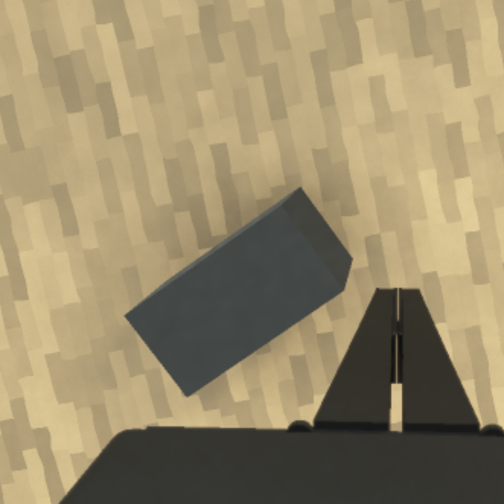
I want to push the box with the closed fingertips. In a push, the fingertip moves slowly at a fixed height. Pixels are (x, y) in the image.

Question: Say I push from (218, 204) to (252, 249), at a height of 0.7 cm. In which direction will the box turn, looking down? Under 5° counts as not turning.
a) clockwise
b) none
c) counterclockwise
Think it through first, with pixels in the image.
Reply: In the image, it goes mostly down.
The center of mass is at (247, 284). Projected to the push's height, it's at (256, 273).
The push's line passes right of the center of mass.
Pushing down, right of the center of mass, turns it clockwise.
Answer: a
